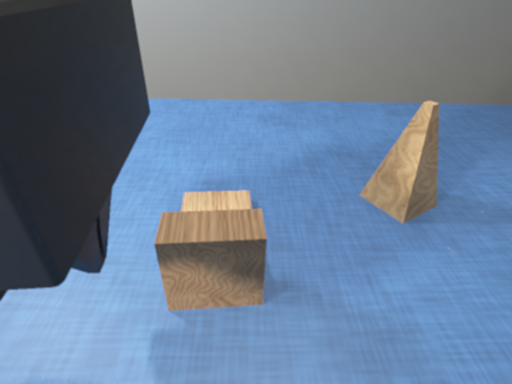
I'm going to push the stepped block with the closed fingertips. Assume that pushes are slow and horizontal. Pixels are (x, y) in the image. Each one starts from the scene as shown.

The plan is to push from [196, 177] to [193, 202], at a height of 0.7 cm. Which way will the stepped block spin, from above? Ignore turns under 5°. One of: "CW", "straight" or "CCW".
straight

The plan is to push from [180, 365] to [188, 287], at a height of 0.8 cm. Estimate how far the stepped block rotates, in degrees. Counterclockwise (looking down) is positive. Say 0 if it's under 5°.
-10

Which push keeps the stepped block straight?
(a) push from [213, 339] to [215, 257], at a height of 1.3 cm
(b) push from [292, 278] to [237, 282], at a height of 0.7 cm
(a)

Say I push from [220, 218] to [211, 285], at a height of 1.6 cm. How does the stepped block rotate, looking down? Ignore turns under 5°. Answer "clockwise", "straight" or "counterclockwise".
straight

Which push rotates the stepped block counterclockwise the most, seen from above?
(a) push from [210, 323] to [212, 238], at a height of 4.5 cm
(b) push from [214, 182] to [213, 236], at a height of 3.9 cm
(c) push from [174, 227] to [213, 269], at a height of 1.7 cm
(c)

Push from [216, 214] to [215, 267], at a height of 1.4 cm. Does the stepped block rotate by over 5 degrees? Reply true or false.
false
